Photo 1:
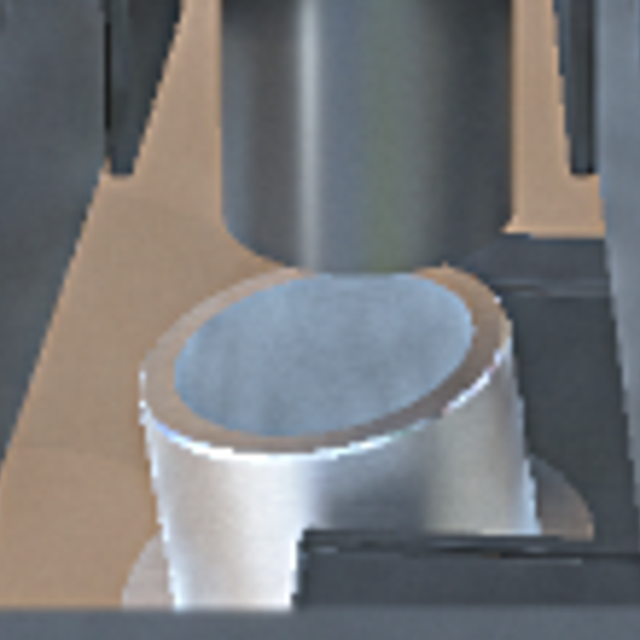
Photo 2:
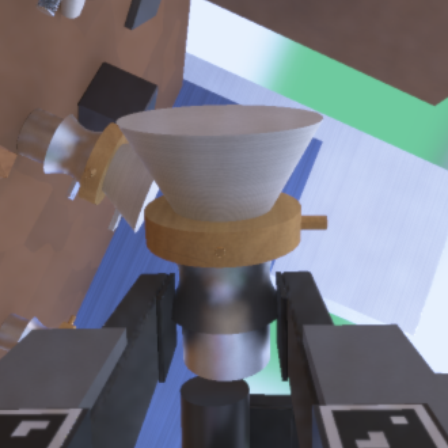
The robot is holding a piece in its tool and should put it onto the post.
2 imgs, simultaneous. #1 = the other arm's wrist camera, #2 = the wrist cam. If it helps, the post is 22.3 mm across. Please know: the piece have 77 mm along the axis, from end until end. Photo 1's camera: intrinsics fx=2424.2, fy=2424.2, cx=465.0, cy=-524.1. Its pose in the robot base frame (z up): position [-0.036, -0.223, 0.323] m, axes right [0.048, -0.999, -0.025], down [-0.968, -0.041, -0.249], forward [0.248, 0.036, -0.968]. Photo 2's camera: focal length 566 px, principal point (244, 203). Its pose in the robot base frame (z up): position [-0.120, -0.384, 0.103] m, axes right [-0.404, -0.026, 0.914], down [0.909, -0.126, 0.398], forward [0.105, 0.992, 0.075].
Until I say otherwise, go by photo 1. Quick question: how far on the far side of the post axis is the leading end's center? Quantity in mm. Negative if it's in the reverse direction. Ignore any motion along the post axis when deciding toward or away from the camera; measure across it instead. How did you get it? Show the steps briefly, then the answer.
Photo 1: leading end at (323, 348), post at (368, 203)
Photo 2: leading end at (227, 356), post at (214, 388)
Let g be the gap along the axis, d the offset away from photo 1's camera, and s the offset to the right in photo 1
s ≈ -3.5 mm
In photo 1 it looks 10.3 mm out along the axis: 0.9 g - 0.45 d = 10.3
In photo 2 it looks 4.1 mm across the axis (right is positive): -0.99 d - 0.13 s = 4.1
Solving: g = 9.6 mm, d = -3.7 mm
=> -3.7
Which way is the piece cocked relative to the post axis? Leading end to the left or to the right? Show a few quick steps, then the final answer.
Leading end at (323, 348)
10 mm back along its center line: (342, 468)
If it were straight, that would be at (324, 470)
The difference has a component of 17.9 px to the right
At about 13.25 px/mm, that's 17.9 / 13.25 = 1.4 mm
Its tail end leans asin(1.4 / 10) = 8° that way, so its leading end points to the left
=> left
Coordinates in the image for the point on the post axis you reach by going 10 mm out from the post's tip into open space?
(369, 325)
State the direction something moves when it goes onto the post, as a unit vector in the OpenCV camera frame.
[0.00, -0.99, -0.17]
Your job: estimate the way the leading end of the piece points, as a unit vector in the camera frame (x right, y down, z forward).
[-0.13, -0.98, -0.18]
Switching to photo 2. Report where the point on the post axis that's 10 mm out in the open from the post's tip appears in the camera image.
(214, 359)
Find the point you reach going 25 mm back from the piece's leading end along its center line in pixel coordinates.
(225, 285)
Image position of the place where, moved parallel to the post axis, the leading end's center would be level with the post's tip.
(227, 384)
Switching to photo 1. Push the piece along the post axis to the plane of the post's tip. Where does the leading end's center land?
(322, 227)
